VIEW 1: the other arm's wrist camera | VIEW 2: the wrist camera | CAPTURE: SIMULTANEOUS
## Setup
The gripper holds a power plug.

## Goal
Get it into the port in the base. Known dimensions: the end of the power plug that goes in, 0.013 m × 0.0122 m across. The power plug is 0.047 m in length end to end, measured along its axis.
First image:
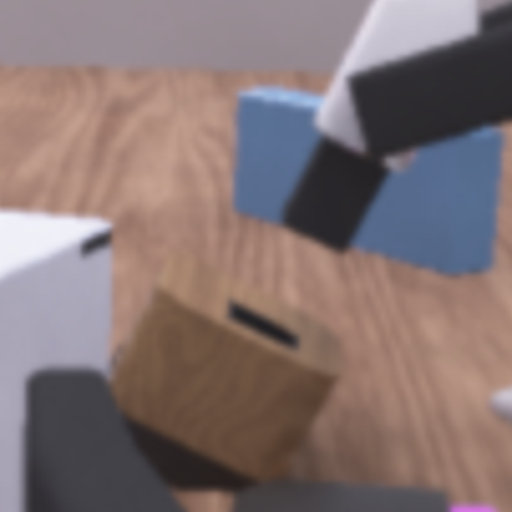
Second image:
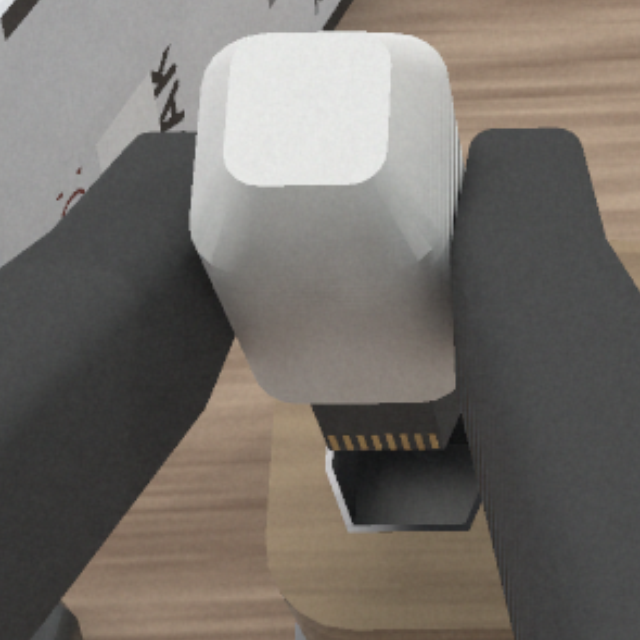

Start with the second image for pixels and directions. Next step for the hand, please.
It's lined up and straight, so guide it straight in.
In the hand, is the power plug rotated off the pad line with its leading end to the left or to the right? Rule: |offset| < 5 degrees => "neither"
neither
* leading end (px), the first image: [312, 234]
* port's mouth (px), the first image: [263, 326]
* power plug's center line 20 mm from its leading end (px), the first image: [367, 130]
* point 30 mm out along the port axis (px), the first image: [345, 174]
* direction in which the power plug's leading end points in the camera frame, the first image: [-0.43, 0.85, 0.30]
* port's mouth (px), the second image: [411, 452]
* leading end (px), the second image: [390, 378]
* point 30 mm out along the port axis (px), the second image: [374, 325]
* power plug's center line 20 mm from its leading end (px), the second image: [360, 280]
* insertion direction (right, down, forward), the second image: [0.00, 0.44, 0.90]
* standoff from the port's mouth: 18 mm
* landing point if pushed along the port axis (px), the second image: [411, 451]
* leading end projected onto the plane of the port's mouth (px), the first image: [262, 326]
